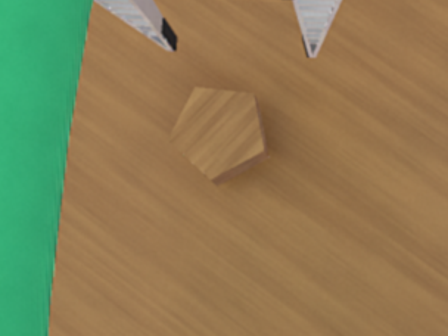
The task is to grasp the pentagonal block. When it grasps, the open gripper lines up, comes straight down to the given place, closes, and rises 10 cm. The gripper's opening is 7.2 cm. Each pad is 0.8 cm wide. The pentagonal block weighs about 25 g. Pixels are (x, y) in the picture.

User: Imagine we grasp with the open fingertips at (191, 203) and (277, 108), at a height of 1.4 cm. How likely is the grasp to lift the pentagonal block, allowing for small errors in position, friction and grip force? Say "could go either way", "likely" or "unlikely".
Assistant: likely
